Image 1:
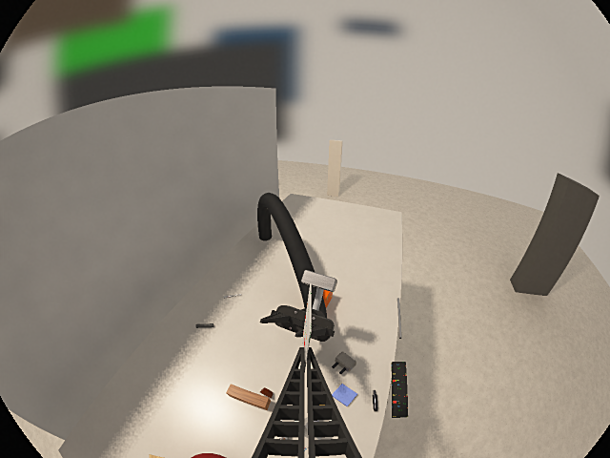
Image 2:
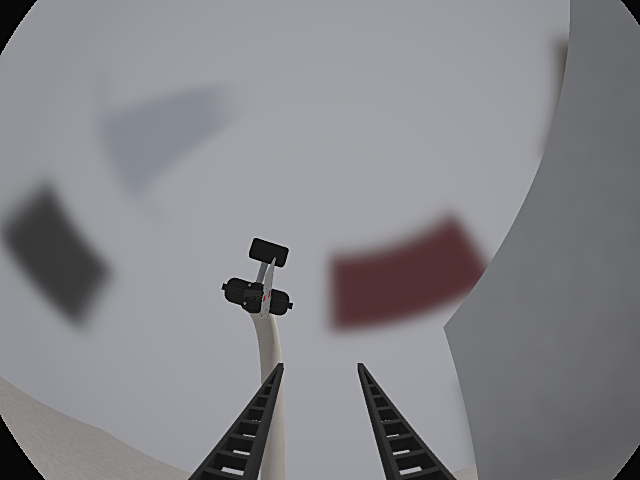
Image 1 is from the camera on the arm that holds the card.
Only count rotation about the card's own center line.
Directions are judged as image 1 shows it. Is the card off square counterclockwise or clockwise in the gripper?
Clockwise
